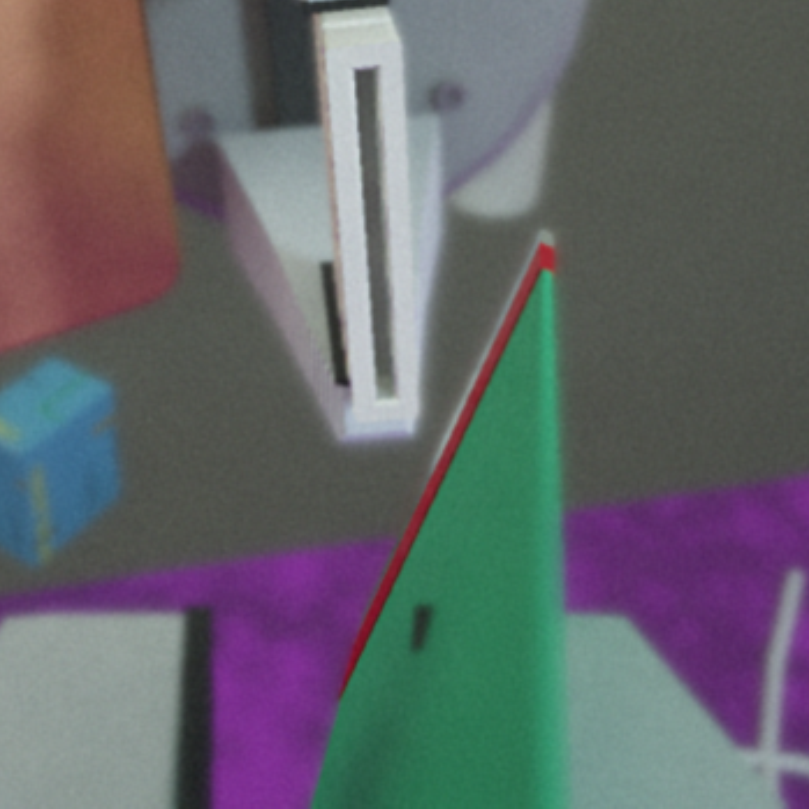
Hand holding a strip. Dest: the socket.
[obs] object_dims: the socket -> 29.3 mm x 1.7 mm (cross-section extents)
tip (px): (452, 433)
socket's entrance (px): (376, 248)
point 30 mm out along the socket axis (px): (432, 497)
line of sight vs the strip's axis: 22 degrees
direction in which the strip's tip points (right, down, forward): [0.25, -0.22, 0.94]
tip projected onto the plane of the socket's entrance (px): (409, 271)
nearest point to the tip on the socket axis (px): (411, 406)
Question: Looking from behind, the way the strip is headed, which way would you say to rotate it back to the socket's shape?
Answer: Counterclockwise.
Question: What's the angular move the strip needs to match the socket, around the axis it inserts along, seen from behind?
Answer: 25 degrees counterclockwise
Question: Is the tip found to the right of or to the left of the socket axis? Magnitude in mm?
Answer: right, 2.1 mm
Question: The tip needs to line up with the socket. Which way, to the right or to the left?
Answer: left
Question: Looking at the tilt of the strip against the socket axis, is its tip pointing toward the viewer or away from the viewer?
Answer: away
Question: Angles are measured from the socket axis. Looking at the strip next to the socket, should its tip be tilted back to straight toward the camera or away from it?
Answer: Its tip should be tilted back toward the camera.
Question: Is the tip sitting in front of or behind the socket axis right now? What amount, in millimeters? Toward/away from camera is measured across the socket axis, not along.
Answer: behind, 2.7 mm
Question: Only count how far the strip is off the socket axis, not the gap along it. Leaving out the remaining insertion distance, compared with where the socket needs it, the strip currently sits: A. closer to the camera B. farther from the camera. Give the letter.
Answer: B
